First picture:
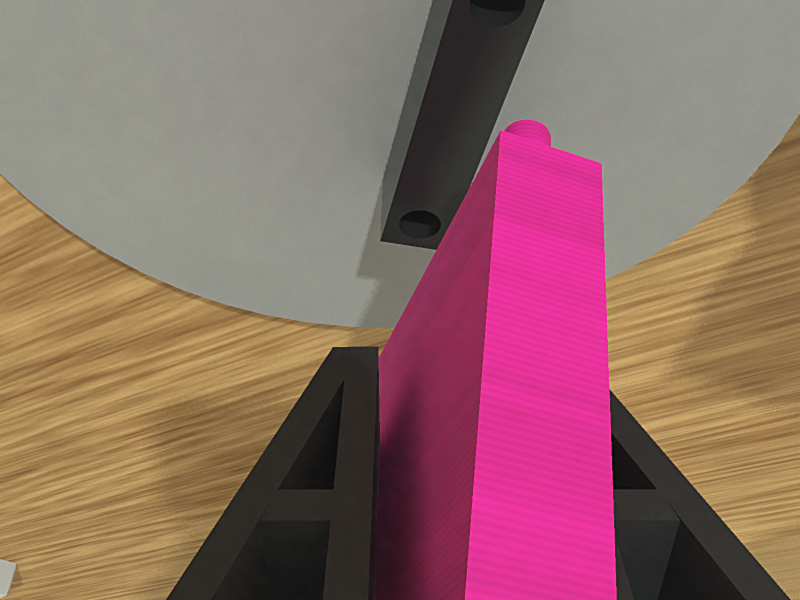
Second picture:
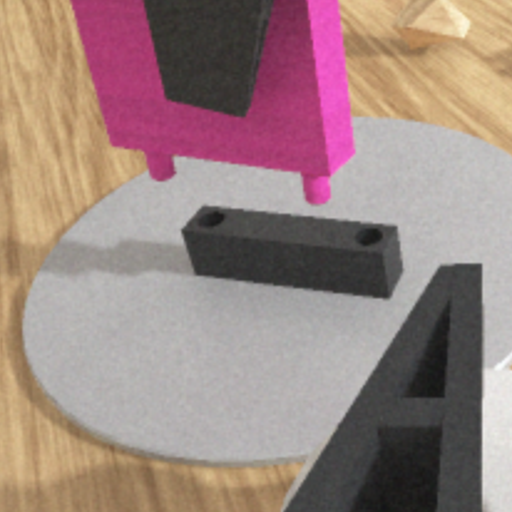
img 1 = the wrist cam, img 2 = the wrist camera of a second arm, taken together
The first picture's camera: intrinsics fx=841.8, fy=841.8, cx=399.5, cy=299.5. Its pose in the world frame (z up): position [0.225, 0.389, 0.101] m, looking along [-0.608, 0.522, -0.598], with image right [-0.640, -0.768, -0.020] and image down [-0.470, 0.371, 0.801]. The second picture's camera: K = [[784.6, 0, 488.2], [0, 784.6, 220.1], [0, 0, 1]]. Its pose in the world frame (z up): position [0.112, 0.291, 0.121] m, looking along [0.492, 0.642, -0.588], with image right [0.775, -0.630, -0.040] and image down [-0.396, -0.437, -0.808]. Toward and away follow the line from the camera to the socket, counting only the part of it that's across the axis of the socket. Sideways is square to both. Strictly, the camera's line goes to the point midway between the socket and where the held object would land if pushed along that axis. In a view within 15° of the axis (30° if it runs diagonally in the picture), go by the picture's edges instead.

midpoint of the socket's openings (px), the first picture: (453, 129)
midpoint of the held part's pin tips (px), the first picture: (466, 240)
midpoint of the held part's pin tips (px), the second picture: (238, 188)
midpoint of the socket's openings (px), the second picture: (288, 228)
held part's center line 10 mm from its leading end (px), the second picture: (230, 146)
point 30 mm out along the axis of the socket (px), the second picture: (260, 110)
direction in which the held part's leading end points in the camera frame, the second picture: [0.01, 0.86, 0.50]
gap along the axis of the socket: 0.0123 m
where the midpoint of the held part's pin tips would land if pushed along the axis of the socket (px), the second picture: (251, 233)
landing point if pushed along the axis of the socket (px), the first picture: (463, 173)

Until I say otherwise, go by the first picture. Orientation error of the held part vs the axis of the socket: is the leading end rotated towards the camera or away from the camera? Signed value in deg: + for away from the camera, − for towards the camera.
2

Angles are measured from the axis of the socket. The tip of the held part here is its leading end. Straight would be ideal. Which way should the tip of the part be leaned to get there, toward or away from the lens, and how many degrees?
Toward the lens, 2°

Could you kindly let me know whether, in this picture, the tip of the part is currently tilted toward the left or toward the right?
The tip is tilted toward the right.

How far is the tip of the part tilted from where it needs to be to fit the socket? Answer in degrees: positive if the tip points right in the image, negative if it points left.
+6°

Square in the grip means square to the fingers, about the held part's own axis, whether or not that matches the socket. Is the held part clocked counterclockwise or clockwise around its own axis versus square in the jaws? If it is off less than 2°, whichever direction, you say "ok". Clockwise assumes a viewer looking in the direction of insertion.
clockwise

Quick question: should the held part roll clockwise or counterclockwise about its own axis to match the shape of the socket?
counterclockwise

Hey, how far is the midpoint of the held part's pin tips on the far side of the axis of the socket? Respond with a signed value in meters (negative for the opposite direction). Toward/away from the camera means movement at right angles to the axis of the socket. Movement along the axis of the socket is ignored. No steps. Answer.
0.0082

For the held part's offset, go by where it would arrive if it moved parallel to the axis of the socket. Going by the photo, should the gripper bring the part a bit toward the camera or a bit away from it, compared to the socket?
A bit toward the camera, 8.2 mm.

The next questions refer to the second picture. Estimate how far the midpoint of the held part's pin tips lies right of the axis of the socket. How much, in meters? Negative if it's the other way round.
-0.0082

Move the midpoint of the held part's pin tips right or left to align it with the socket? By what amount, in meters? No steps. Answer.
0.0082 m right
